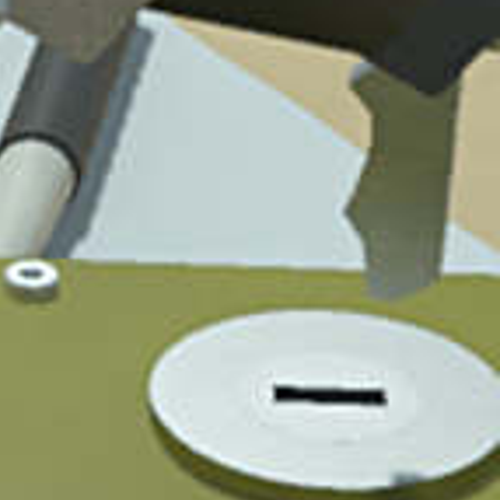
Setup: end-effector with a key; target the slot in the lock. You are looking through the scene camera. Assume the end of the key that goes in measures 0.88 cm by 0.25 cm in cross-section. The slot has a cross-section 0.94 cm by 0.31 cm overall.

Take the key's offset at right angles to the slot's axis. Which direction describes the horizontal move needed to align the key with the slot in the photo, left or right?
Left
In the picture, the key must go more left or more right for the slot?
More left
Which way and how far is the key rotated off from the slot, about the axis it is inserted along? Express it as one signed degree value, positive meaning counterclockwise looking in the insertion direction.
-12°
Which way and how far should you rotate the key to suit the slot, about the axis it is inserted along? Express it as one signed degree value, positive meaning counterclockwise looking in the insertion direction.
+12°
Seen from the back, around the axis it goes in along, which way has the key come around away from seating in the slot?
Clockwise
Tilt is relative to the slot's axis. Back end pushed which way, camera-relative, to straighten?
Away from the camera.
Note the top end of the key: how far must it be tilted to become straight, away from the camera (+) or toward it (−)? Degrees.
11°
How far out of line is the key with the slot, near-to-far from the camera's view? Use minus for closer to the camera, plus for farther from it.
-3.3 mm
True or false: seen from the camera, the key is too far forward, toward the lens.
True
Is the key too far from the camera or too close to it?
Too close to the camera, by 3.3 mm.
